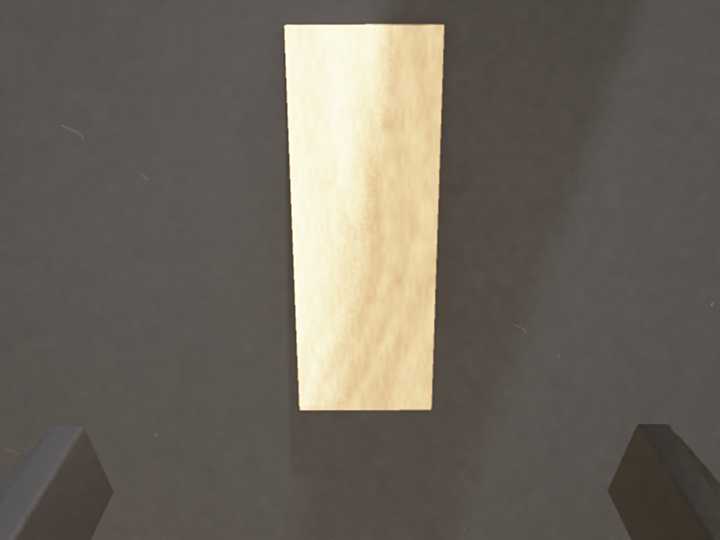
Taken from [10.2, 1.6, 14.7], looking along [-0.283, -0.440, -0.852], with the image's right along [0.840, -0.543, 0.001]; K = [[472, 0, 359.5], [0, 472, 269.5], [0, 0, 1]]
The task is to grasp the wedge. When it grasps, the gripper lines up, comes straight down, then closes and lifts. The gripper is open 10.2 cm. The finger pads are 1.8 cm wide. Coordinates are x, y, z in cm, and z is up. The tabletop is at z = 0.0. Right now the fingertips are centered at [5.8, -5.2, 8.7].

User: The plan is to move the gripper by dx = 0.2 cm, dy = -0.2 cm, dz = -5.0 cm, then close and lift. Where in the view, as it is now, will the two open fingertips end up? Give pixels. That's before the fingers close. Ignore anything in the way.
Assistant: [191, 311] and [546, 310]

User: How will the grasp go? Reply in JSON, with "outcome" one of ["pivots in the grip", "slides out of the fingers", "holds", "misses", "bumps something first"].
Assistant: {"outcome": "misses"}
